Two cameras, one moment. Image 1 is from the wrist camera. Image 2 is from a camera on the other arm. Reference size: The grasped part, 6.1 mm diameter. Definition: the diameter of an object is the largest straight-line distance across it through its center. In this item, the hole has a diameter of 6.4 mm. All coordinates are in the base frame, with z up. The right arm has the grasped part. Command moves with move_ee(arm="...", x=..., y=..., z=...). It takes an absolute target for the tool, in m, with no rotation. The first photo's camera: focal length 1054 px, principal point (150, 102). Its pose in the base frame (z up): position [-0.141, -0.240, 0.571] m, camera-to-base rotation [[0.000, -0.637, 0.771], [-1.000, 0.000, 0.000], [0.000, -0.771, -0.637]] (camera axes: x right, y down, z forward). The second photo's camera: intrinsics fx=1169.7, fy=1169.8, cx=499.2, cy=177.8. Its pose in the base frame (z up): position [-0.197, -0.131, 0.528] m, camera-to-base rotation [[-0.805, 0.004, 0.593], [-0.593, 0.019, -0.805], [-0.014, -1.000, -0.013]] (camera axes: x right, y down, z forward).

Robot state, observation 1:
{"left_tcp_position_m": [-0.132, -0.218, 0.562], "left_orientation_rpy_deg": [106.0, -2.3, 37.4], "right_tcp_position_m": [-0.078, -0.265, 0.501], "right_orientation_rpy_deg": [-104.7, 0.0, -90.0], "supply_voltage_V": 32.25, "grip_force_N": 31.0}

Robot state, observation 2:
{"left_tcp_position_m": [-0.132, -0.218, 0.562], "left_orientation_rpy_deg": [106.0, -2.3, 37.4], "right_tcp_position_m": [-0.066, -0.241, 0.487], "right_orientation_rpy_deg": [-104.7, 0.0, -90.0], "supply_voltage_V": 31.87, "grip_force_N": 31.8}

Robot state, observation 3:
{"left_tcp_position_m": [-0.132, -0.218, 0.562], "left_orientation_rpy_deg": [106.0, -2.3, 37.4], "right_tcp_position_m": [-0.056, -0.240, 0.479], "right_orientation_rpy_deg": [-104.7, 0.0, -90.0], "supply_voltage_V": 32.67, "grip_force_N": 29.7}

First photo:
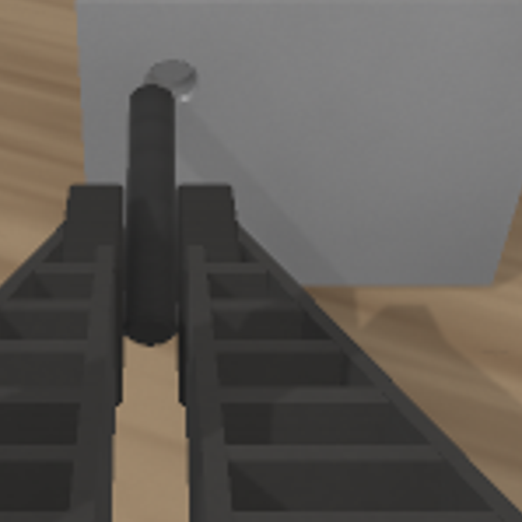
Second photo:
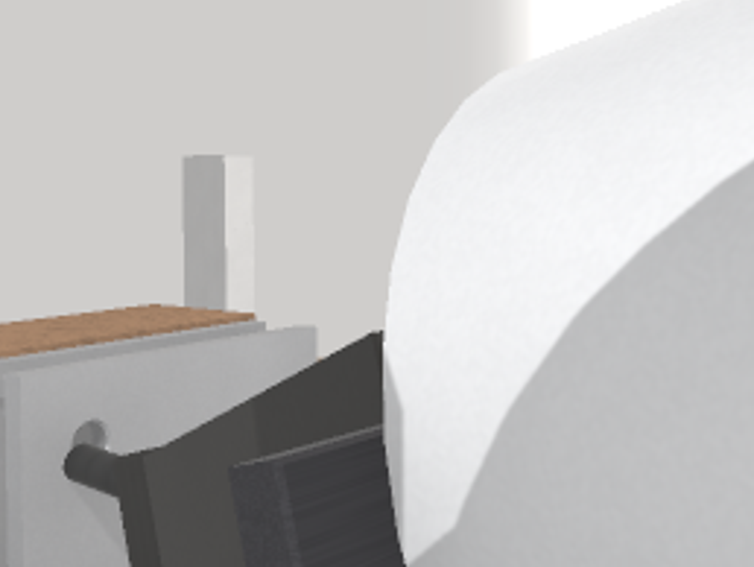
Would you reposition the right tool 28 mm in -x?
move_ee(arm="right", x=-0.084, y=-0.240, z=0.479)
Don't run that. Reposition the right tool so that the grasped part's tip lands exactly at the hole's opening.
move_ee(arm="right", x=-0.056, y=-0.243, z=0.481)
